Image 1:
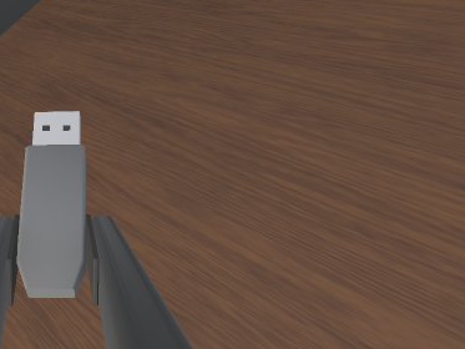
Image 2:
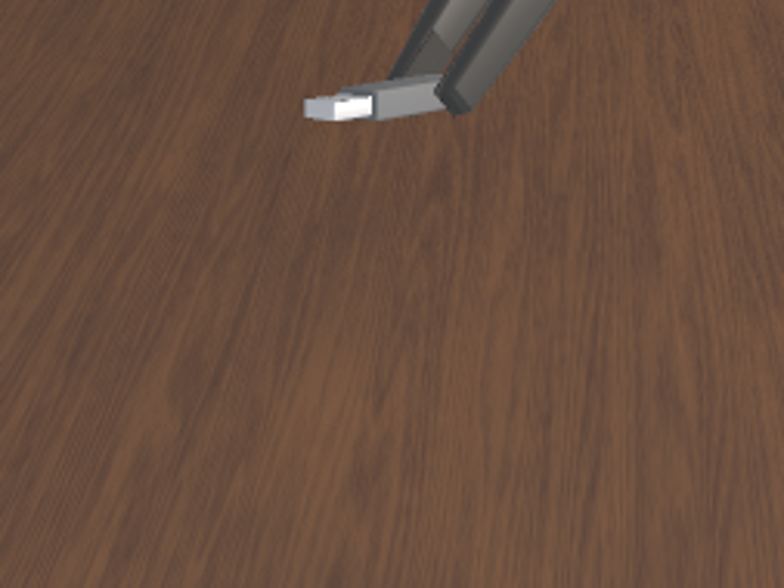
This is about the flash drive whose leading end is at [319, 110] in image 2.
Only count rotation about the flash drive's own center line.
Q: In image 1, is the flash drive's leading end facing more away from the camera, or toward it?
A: away
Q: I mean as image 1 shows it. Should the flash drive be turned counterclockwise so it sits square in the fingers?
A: no
